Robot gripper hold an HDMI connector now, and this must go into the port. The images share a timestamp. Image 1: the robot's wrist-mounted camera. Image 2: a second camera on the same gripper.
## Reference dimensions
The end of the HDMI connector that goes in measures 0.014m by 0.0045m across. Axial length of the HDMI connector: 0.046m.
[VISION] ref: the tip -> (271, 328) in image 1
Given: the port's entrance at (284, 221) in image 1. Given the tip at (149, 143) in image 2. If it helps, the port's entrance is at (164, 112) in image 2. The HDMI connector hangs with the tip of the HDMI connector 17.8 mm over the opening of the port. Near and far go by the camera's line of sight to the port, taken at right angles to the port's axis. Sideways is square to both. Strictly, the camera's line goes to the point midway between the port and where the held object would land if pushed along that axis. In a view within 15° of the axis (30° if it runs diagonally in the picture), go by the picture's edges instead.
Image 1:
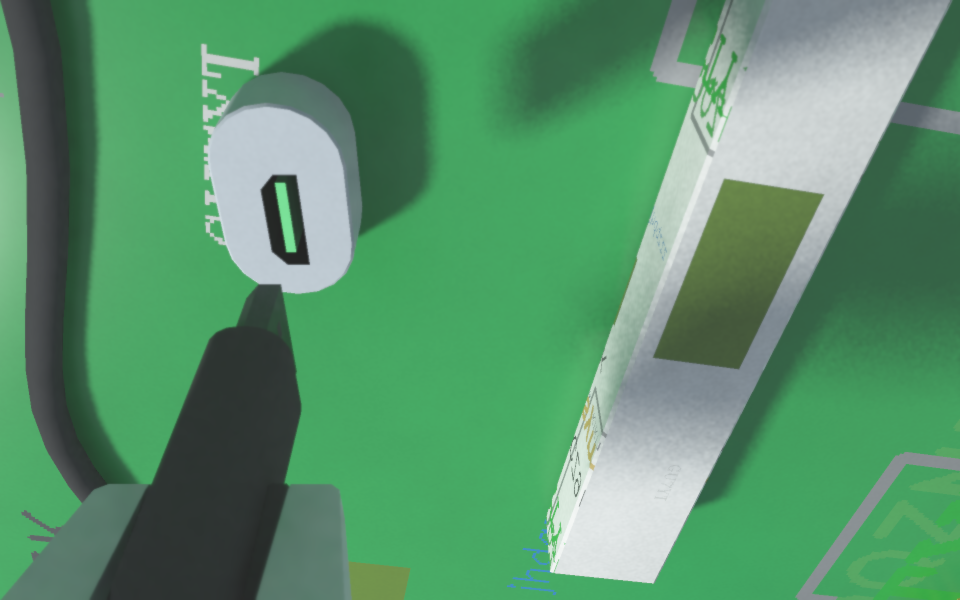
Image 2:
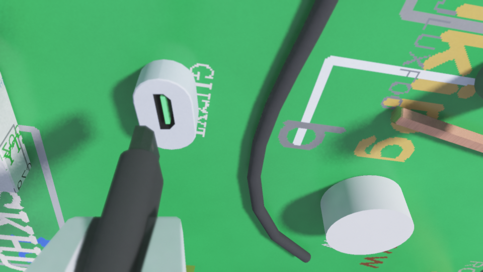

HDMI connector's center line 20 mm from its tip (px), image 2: (133, 205)
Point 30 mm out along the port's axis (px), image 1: (234, 368)
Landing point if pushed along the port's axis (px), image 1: (296, 248)
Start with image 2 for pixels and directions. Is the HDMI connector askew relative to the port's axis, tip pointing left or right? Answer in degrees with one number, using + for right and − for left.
0
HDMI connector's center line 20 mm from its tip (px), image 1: (234, 448)
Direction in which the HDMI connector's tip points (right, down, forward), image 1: [0.00, -0.61, 0.79]
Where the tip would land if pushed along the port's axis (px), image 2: (159, 101)
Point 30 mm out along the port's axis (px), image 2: (147, 190)
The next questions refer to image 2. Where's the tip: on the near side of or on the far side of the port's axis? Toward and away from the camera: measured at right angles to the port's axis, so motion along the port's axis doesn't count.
Near side
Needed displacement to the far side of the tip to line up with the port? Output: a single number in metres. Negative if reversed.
0.0039
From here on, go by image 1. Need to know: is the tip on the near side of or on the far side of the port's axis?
Far side
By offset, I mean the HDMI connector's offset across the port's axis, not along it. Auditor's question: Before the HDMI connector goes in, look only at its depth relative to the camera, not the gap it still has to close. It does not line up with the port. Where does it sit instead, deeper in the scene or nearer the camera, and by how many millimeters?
Deeper in the scene, 3.7 mm
